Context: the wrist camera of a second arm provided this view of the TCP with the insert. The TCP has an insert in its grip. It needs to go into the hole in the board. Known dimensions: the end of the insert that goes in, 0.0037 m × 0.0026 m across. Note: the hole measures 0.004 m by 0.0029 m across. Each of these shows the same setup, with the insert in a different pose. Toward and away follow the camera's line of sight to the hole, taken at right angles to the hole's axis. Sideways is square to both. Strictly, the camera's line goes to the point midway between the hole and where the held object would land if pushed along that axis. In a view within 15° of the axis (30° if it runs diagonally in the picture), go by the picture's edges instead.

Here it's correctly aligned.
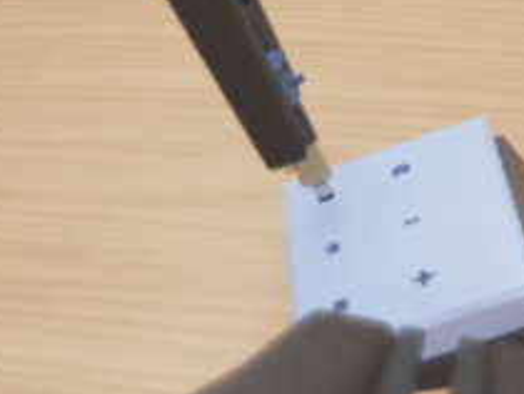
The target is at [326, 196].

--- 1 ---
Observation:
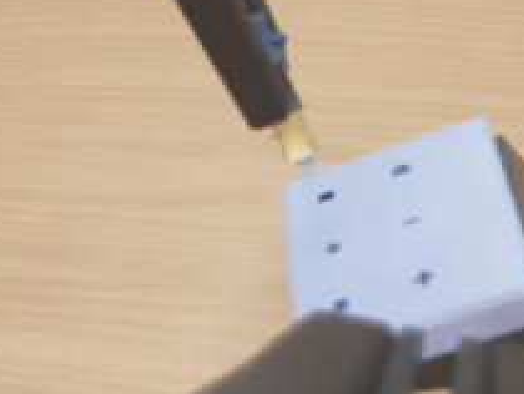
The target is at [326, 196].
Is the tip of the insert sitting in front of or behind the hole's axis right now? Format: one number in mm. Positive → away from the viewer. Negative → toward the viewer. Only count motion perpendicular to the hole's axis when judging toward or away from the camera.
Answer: -1.1
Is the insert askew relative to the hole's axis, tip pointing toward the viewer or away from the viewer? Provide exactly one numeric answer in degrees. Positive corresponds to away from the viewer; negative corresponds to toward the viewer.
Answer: -17
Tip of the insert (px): [312, 174]

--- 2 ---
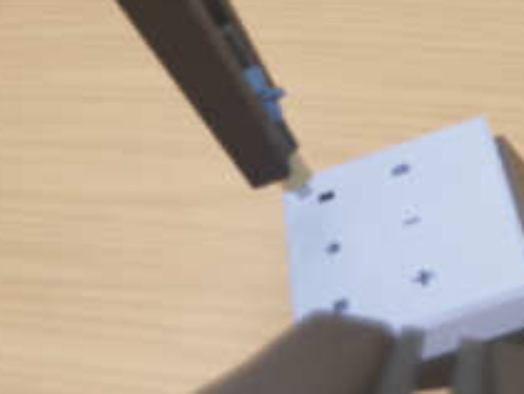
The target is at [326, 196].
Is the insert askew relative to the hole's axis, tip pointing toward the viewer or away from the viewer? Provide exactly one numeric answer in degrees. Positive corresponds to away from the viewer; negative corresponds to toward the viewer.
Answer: 10
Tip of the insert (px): [304, 193]

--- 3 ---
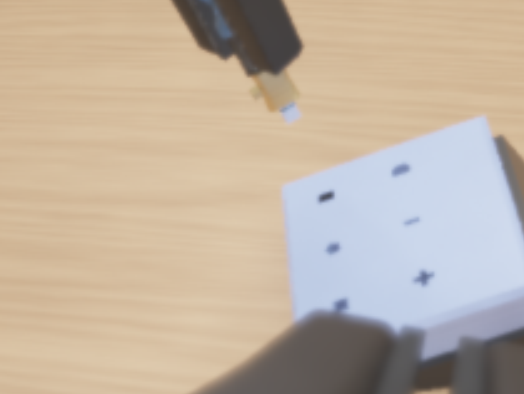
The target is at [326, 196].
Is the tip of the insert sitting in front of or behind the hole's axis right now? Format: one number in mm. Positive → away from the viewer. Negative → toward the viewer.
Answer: 5.6
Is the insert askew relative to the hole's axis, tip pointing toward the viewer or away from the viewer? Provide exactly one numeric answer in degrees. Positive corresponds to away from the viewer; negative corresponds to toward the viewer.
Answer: 0
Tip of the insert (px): [292, 117]

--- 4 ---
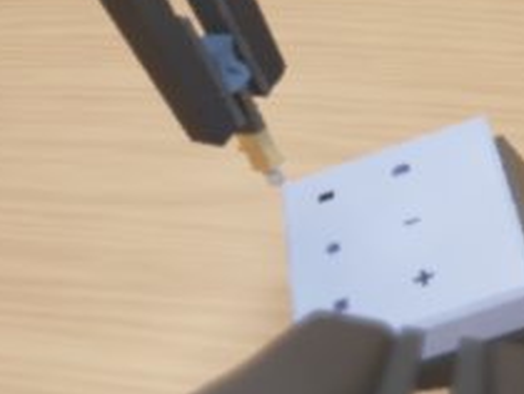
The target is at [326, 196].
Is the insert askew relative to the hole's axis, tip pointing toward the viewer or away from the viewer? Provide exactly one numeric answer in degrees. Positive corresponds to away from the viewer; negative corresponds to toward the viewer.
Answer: -7
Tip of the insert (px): [277, 182]
